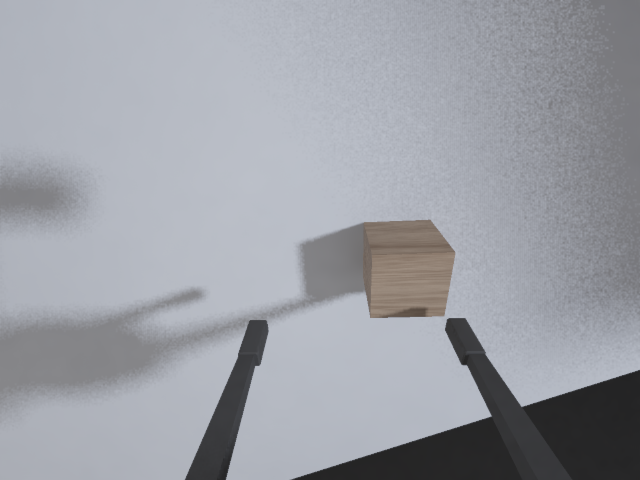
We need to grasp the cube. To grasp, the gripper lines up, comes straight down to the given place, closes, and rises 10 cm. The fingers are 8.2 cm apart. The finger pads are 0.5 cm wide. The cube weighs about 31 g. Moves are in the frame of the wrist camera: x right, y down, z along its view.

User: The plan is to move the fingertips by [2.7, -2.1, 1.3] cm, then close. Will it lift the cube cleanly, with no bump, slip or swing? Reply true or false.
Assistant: true
